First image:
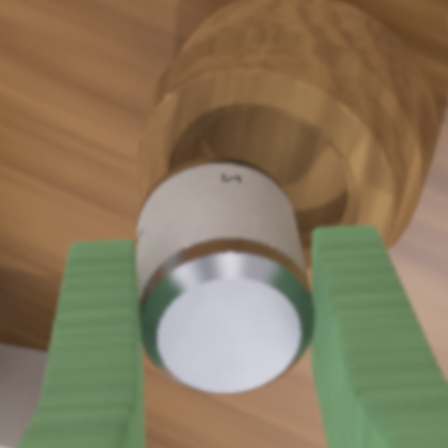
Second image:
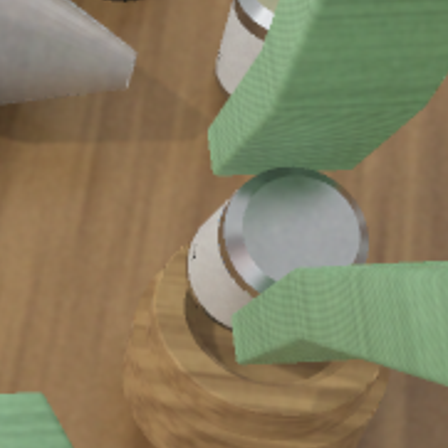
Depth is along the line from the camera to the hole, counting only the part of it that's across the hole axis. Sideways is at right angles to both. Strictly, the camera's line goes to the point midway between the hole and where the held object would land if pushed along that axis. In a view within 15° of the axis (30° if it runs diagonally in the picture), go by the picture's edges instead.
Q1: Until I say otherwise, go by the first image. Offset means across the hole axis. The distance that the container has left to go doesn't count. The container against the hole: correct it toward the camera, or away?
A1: toward the camera
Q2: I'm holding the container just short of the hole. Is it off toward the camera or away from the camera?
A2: It's off away from the camera.
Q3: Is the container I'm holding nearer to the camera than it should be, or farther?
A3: It's farther than it should be.
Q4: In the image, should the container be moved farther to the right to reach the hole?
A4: Yes
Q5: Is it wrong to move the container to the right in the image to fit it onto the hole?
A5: No
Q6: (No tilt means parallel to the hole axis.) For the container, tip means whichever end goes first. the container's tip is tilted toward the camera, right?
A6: no
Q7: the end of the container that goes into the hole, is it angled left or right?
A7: left
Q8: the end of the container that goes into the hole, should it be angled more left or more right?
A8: right
